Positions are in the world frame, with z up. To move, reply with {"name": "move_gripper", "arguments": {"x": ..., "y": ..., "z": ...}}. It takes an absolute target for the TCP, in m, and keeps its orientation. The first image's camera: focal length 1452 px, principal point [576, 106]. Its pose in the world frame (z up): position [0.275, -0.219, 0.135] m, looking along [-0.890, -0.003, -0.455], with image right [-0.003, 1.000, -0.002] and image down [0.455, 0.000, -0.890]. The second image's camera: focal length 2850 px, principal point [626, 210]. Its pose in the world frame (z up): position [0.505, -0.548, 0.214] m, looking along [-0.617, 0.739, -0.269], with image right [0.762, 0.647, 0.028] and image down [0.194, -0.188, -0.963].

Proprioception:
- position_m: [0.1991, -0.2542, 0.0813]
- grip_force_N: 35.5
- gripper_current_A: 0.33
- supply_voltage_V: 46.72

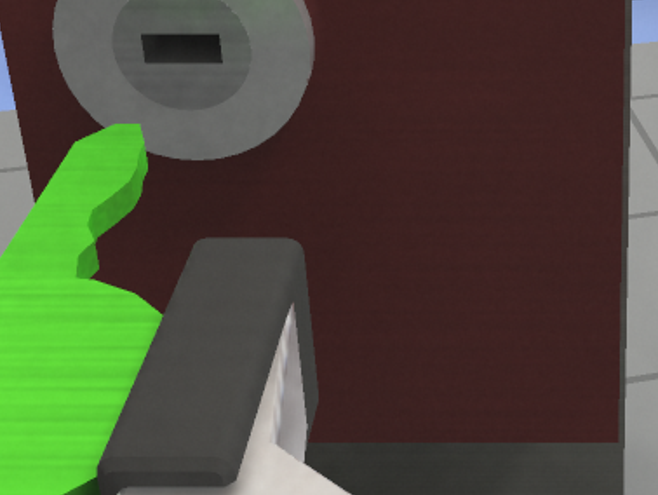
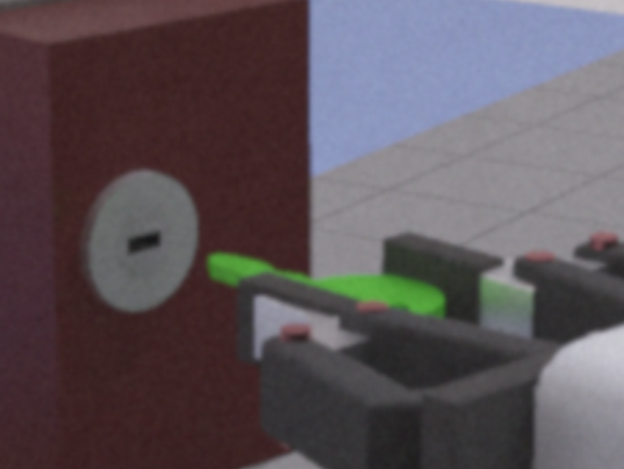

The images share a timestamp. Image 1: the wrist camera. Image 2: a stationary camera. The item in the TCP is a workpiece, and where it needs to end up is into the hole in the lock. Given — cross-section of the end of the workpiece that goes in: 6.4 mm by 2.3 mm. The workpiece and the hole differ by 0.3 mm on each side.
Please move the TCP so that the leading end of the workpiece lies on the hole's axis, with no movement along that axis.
{"name": "move_gripper", "arguments": {"x": 0.1991, "y": -0.2542, "z": 0.0811}}
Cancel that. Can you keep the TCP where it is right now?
{"name": "move_gripper", "arguments": {"x": 0.1991, "y": -0.2542, "z": 0.0813}}
